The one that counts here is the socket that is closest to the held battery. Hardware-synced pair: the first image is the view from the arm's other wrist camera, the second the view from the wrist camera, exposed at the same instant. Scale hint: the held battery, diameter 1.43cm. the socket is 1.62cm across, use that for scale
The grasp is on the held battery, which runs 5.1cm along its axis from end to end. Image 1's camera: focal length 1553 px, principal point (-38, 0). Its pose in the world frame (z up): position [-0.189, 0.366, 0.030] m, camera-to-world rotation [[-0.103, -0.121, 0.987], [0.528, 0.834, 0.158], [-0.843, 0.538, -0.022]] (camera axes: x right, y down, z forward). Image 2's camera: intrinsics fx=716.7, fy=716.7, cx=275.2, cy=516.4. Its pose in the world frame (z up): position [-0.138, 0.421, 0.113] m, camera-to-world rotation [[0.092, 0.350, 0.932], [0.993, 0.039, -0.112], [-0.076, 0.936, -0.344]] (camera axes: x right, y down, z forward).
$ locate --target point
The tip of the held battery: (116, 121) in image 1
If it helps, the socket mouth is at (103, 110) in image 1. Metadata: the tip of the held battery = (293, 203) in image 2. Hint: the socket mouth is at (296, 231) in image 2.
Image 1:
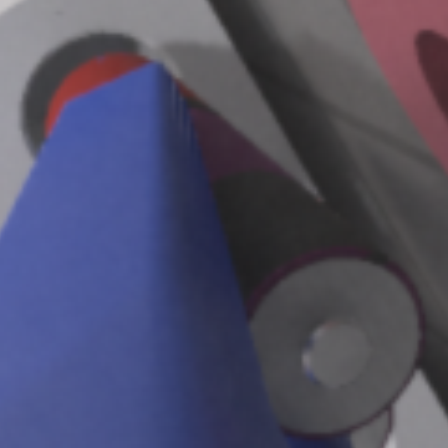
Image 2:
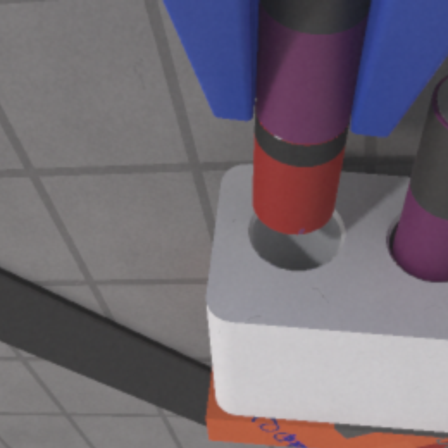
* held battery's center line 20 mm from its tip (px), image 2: (304, 98)
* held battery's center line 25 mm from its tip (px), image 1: (203, 213)

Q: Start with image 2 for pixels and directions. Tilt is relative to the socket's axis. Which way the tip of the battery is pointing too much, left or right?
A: It points too much to the left.
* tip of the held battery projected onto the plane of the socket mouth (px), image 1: (99, 102)
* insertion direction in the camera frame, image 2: [-0.03, 0.34, 0.94]
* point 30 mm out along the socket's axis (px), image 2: (308, 79)
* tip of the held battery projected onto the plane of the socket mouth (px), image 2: (291, 231)
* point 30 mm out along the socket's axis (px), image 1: (194, 213)

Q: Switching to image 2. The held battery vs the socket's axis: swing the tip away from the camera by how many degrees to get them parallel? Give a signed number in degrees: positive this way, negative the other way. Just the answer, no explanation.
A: 1

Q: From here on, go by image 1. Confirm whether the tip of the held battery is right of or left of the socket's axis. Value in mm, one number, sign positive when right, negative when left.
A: -0.5
